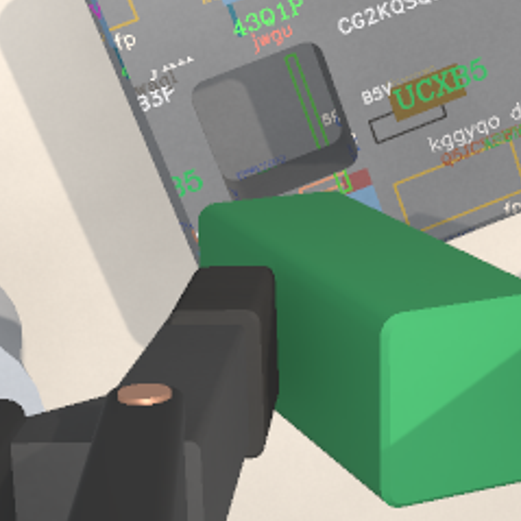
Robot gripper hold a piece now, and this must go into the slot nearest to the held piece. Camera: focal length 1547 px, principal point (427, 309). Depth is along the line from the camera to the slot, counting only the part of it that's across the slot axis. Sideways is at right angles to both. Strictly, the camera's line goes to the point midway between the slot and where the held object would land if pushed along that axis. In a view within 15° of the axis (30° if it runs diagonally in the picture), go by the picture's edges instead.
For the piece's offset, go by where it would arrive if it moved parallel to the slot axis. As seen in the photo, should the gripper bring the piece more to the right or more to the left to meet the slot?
It should bring it more to the right.

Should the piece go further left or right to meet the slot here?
right

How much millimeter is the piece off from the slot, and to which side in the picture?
10 mm to the left

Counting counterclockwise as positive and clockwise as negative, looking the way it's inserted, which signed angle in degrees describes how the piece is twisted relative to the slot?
-20°

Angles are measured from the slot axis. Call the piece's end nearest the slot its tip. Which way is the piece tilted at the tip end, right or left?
Left

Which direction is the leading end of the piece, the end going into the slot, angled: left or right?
left

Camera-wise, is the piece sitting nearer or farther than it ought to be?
farther

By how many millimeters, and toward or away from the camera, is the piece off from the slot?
6 mm away from the camera.

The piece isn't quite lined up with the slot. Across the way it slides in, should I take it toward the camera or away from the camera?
toward
